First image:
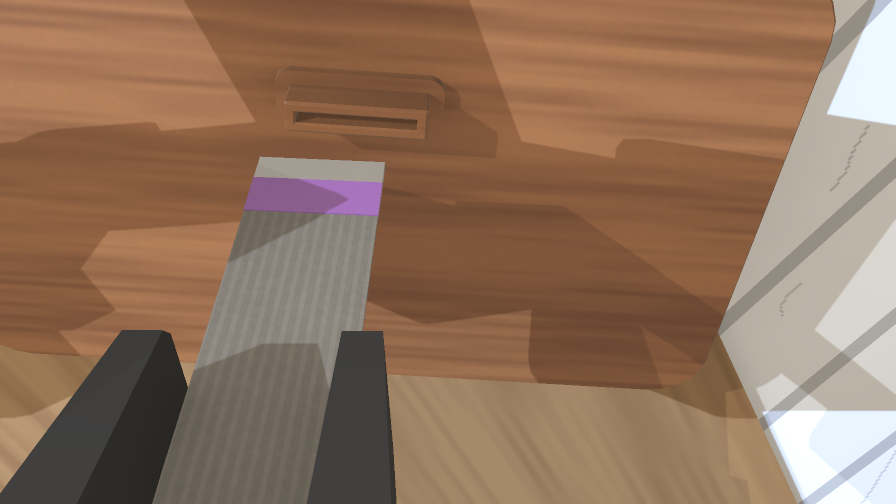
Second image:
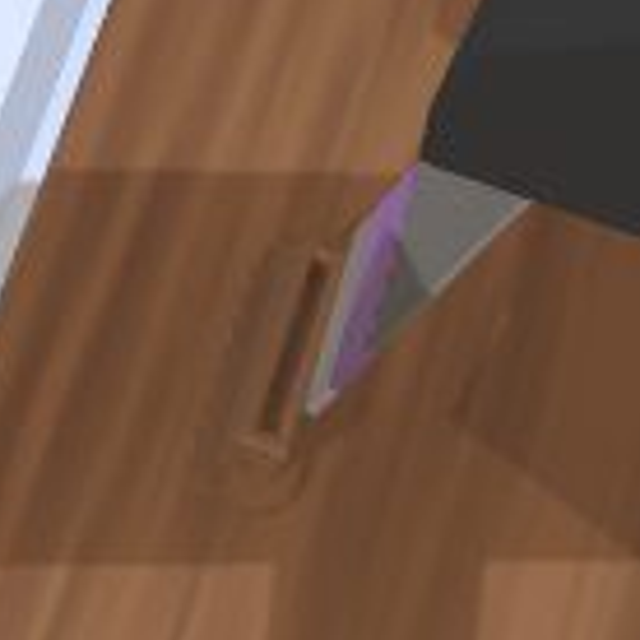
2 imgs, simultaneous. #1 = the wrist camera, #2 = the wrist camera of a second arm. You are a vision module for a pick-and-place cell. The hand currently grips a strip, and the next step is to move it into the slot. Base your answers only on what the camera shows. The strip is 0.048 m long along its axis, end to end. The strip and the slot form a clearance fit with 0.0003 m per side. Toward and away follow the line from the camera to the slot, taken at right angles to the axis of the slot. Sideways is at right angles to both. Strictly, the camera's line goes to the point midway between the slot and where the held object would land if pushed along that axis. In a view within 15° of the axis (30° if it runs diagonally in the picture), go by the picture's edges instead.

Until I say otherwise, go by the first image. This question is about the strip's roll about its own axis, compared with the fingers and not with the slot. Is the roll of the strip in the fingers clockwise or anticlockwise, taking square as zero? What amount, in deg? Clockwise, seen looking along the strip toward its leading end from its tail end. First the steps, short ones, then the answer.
Across its leading end, its midline runs from (260, 159) to (385, 165)
Square in the fingers, that would run from (260, 161) to (384, 162)
So it's rolled about 3° clockwise
Answer: 3 degrees clockwise

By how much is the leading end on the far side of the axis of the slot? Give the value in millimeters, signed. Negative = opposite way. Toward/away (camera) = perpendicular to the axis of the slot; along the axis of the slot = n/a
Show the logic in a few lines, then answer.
The first image: leading end at (322, 162), slot at (356, 122)
The second image: leading end at (335, 322), slot at (297, 343)
Let g be the gap along the axis, d the offset away from the first image's camera, and s the offset to the right in the first image
s ≈ -3.1 mm
In the first image it looks 5.8 mm out along the axis: 0.53 g + 0.85 d + 0.02 s = 5.8
In the second image it looks 1.3 mm across the axis (right is positive): 1.0 d - 0.09 s = 1.3
Solving: g = 9.4 mm, d = 1.0 mm
Answer: 1.0

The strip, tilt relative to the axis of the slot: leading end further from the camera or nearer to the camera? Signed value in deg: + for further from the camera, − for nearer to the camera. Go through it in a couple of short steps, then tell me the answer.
If it were straight, the strip would be seen about 35° from end-on
It's seen about 39° from end-on
Its tail end leans 39 - 35 = 4° further from the camera, so its leading end points nearer to the camera
Answer: -4

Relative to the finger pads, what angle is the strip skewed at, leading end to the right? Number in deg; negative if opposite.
1
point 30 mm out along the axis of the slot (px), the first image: (327, 269)
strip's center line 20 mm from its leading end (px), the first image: (297, 276)
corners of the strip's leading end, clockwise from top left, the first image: (260, 156), (384, 162), (385, 168), (260, 162)
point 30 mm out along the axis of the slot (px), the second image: (458, 128)
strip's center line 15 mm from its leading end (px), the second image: (430, 223)
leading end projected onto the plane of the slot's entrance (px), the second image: (290, 380)
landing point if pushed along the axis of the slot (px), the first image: (332, 123)
